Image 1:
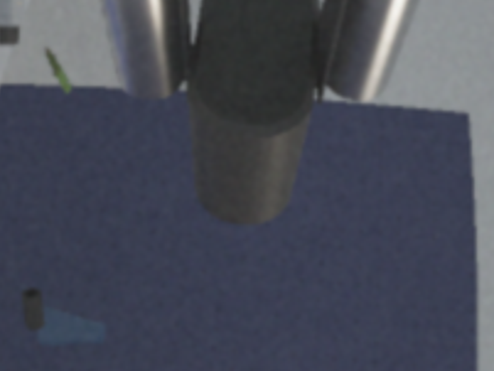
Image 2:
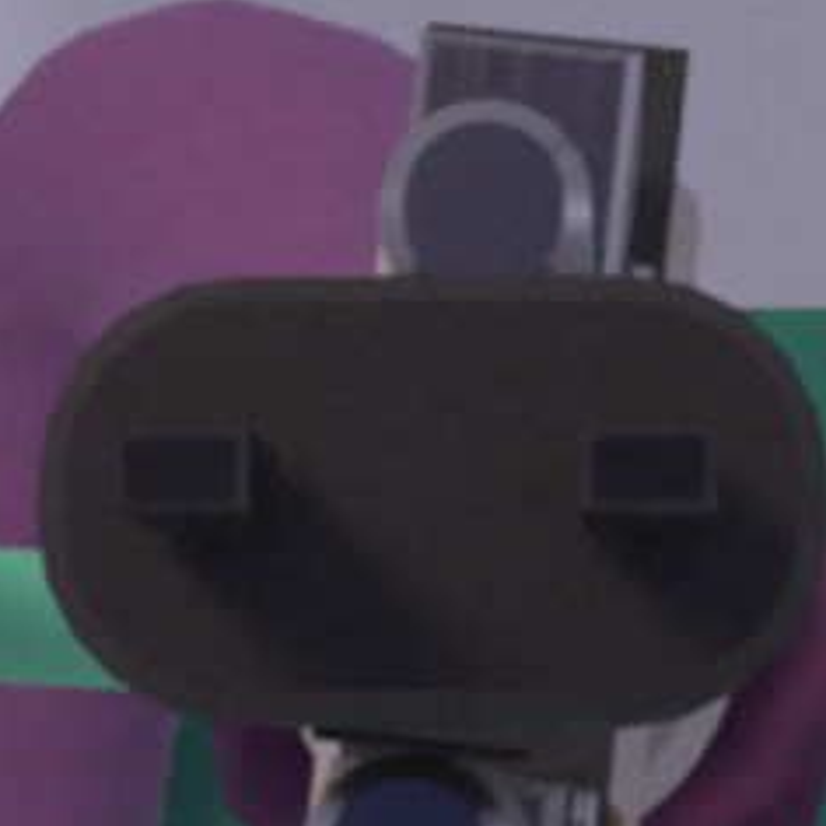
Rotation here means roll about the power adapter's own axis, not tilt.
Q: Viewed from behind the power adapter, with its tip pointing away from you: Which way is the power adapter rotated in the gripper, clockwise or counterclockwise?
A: clockwise

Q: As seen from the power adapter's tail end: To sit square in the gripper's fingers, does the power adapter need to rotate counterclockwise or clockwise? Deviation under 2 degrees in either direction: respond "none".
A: counterclockwise
